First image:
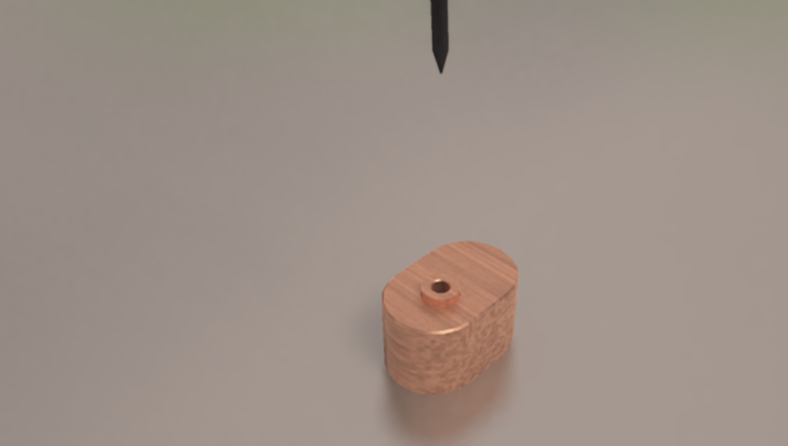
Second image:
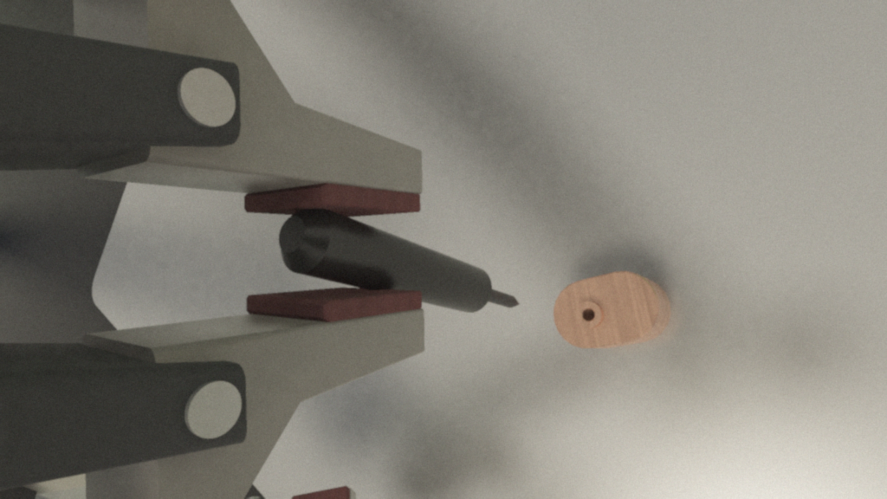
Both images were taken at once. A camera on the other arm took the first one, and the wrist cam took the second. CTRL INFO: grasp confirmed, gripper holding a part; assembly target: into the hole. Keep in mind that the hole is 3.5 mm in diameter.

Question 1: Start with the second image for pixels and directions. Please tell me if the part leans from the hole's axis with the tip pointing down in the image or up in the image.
Down

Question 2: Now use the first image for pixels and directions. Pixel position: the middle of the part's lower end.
[441, 73]

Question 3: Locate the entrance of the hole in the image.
[440, 286]

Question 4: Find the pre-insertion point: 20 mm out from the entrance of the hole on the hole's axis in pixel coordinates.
[441, 199]

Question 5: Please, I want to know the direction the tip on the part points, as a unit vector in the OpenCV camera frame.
[0.06, 0.83, 0.56]

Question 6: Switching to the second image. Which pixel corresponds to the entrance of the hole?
[588, 314]

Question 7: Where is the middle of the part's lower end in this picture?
[518, 304]

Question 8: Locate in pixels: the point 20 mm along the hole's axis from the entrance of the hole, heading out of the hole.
[562, 310]

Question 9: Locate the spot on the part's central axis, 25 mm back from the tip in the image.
[455, 284]

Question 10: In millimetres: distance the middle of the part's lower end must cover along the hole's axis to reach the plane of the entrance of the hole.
44.0 mm

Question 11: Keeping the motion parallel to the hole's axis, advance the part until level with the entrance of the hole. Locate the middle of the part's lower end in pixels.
[586, 314]

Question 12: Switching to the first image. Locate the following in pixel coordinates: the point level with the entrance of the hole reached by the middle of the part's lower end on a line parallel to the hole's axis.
[438, 286]

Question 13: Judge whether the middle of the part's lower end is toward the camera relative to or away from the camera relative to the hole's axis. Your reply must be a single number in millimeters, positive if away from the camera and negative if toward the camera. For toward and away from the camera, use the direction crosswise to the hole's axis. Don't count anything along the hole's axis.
-0.2
